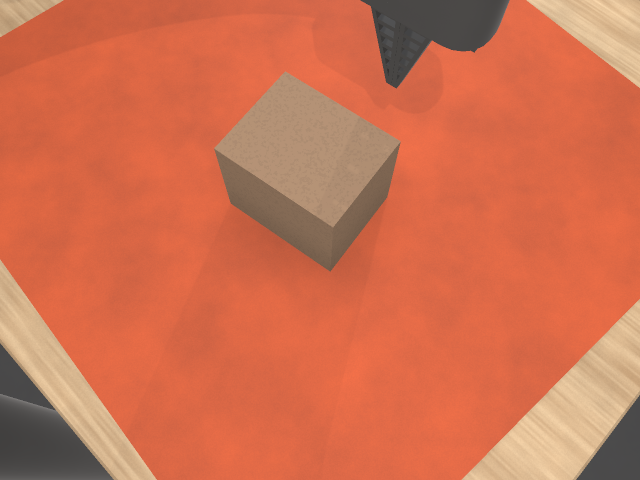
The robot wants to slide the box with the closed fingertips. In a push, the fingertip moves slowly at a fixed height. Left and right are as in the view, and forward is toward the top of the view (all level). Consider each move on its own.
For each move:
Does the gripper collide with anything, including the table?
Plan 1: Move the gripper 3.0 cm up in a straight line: No
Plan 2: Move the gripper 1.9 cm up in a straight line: No
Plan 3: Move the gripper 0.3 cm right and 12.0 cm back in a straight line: Yes
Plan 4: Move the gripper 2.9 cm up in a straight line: No
